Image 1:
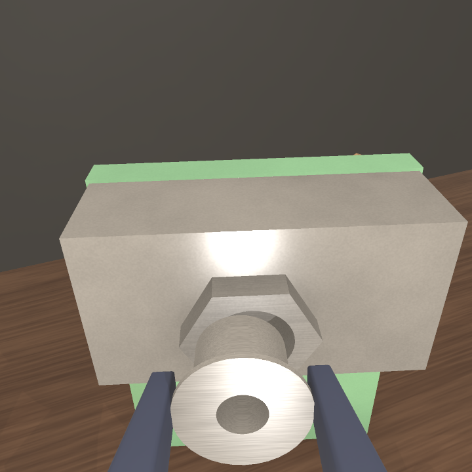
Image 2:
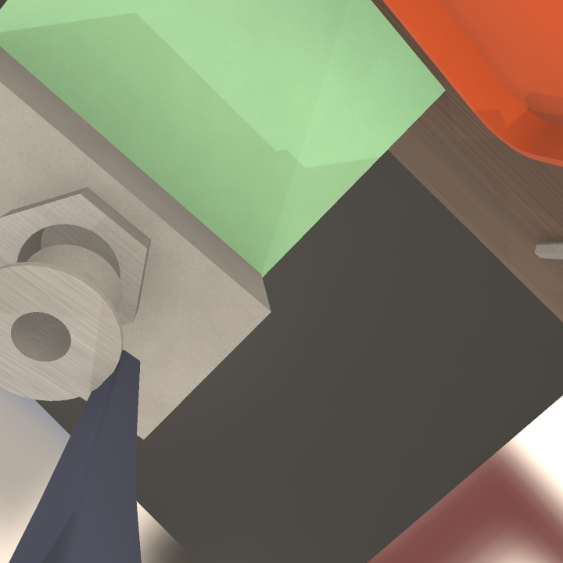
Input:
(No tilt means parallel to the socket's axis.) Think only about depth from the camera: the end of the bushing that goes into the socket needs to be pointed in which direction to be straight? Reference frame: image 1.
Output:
Toward the camera
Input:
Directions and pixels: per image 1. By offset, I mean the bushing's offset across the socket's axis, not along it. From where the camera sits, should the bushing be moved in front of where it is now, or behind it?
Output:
behind
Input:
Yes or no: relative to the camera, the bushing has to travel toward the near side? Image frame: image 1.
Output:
No
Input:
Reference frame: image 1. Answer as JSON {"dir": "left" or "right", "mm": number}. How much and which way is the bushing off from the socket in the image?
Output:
{"dir": "left", "mm": 3.6}
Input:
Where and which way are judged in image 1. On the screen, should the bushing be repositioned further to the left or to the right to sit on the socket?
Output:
It should be repositioned further to the right.
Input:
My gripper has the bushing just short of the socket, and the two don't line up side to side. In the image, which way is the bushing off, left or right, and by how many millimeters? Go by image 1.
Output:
Left, 3.6 mm
